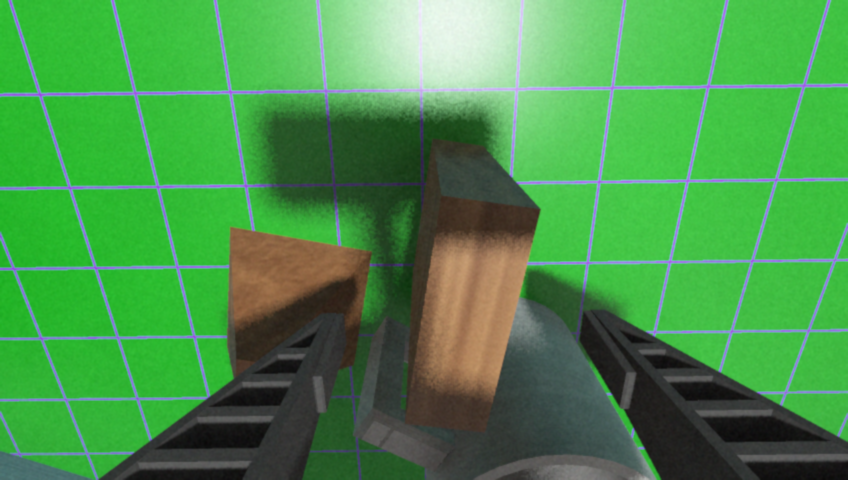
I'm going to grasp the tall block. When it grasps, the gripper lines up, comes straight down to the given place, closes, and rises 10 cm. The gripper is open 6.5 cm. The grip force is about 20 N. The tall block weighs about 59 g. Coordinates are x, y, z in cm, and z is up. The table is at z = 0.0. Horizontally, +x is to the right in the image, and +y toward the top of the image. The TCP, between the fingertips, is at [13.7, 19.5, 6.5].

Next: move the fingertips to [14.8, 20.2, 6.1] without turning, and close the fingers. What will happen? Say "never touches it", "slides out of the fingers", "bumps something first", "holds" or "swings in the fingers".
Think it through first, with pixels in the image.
Open fingertips: [387, 300] and [620, 297]
Their height above the table: 6.1 cm
Way in: clear.
The fingers overlap it by 2.4 cm from their tips.
Width at the pads: 2.5 cm
Once gripped, the pads press on it head-on.
Weight: about 59 g
Center of mass: [452, 253], 0.6 cm horizontally from the middle of where it's gripped
The pads can hold that.
Answer: holds

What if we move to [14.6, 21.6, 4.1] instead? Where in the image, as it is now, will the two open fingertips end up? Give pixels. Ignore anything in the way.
[385, 228] and [593, 225]

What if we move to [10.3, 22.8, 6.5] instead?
[199, 213] and [461, 210]

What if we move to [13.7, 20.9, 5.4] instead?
[348, 266] and [573, 263]

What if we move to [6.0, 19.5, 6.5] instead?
[66, 328] and [301, 325]

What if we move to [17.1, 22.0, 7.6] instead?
[480, 264] and [763, 260]

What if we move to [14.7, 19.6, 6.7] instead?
[383, 330] and [623, 327]

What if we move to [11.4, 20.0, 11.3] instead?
[157, 465] and [551, 461]

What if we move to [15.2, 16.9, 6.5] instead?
[402, 404] and [620, 401]
